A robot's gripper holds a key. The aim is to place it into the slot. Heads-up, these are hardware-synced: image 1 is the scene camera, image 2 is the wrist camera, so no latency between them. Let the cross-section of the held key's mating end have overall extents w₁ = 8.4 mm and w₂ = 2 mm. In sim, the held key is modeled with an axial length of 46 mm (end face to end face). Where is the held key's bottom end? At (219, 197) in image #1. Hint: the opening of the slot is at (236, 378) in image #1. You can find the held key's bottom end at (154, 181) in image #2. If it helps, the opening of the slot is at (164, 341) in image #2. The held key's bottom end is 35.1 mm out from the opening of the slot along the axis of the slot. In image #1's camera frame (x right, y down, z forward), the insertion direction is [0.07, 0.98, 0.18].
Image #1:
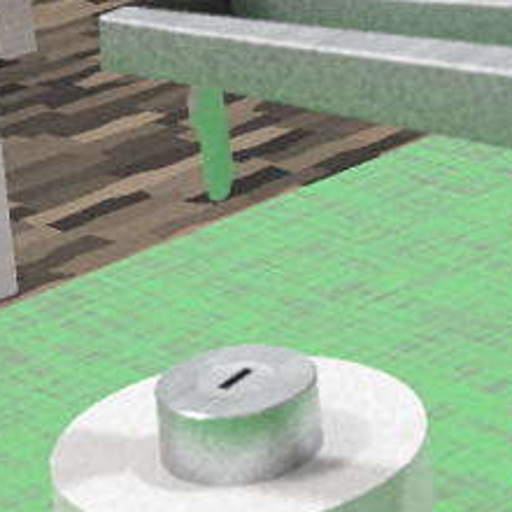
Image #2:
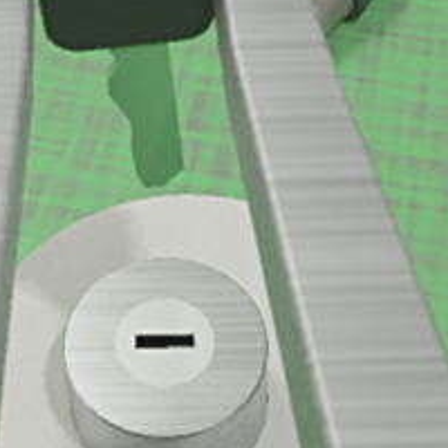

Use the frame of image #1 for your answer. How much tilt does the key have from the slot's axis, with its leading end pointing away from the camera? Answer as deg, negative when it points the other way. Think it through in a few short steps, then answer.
If it were straight, the key would be seen about 70° from end-on
It's seen about 68° from end-on
Its back end leans 70 - 68 = 2° nearer to the camera, so its leading end points further from the camera
Final answer: 2
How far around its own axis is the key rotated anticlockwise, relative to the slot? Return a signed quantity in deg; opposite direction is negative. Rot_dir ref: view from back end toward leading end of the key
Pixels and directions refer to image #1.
3
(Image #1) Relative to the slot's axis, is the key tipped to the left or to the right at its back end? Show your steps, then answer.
Leading end at (219, 197)
30 mm back along its center line: (195, 41)
If it were straight, that would be at (204, 38)
The difference has a component of 8.5 px to the left
At about 5.66 px/mm, that's 8.5 / 5.66 = 1.5 mm
Its back end leans asin(1.5 / 30) = 3° that way, so its leading end points to the right
Final answer: Left
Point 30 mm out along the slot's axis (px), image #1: (221, 224)
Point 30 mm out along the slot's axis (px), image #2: (155, 206)
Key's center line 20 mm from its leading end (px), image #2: (137, 70)
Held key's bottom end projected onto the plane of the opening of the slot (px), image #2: (164, 342)
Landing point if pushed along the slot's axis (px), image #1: (236, 378)
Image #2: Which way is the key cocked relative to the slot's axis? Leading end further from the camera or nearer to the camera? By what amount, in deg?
1° nearer
